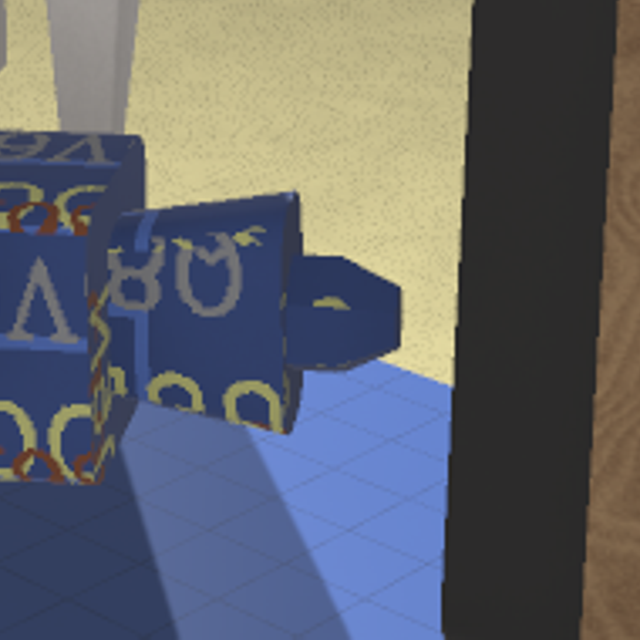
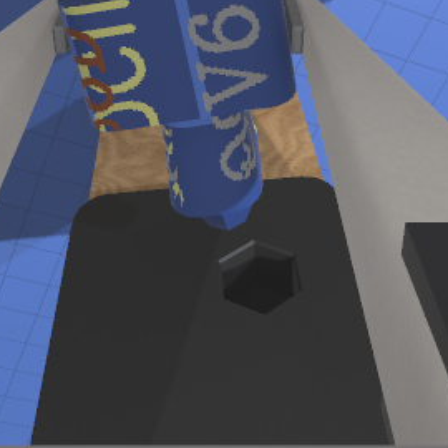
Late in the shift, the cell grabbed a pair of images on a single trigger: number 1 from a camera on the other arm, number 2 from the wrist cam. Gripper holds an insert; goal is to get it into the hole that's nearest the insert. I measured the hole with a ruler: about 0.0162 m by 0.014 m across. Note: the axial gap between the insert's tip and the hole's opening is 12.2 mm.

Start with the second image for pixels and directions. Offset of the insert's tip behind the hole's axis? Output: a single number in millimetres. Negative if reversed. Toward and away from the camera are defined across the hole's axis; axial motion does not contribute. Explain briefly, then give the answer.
The second image: tip at [227, 216], hole at [259, 275]
The first image: tip at [399, 317], hole at [515, 290]
Let g be the gap along the axis, d the offset away from the second image's camera, and s the offset to the right in the second image
s ≈ -5.2 mm
In the second image it looks 10.1 mm out along the axis: 0.66 g + 0.75 d + 0.02 s = 10.1
In the first image it looks 12.6 mm out along the axis: 0.99 g - 0.06 d - 0.13 s = 12.6
Solving: g = 12.2 mm, d = 2.9 mm
Answer: 2.9
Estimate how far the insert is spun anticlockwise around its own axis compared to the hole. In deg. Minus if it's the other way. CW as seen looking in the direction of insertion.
-3
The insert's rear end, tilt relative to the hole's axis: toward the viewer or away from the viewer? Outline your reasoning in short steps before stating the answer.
If it were straight, the insert would be seen about 46° from end-on
It's seen about 49° from end-on
Its rear end leans 49 - 46 = 3° away from the viewer, so its tip points toward the viewer
Answer: away
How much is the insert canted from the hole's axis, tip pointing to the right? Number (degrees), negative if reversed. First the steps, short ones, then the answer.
Tip at [227, 216]
30 mm back along its center line: [197, 76]
If it were straight, that would be at [217, 79]
The difference has a component of 19.8 px to the left
At about 5.96 px/mm, that's 19.8 / 5.96 = 3.3 mm
Its rear end leans asin(3.3 / 30) = 6° that way, so its tip points to the right
Answer: 6
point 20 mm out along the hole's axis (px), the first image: [344, 266]
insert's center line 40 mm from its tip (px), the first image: [53, 300]
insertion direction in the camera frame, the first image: [0.96, 0.07, -0.26]
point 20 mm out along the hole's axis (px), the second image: [254, 193]
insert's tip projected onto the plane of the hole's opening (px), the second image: [231, 264]
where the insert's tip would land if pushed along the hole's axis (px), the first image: [506, 332]
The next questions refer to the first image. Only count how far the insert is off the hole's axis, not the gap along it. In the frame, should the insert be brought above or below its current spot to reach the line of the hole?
Above
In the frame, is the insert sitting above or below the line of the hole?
Below
